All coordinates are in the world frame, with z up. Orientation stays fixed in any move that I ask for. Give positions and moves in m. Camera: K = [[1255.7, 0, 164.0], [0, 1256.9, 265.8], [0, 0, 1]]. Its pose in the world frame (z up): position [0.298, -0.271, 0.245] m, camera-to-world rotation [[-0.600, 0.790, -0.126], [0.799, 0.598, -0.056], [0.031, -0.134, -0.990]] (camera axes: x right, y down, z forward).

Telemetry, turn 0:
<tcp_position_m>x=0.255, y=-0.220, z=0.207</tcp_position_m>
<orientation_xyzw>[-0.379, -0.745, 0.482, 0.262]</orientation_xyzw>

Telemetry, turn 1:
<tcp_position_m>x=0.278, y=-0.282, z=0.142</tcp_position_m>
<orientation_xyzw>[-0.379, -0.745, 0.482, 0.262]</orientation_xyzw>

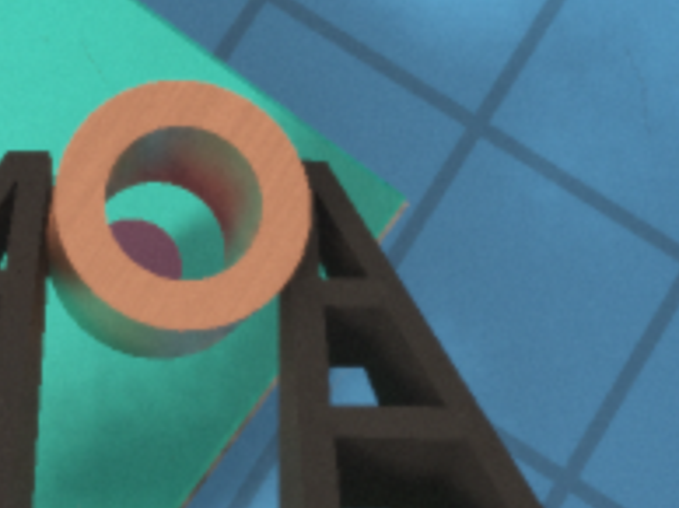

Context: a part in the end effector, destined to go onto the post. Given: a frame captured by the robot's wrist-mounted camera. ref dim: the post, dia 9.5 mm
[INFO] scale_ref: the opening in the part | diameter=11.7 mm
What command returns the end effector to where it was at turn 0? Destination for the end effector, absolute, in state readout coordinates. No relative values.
x=0.255, y=-0.220, z=0.207

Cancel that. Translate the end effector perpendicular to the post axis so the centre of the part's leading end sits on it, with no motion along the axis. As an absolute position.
x=0.279, y=-0.284, z=0.142
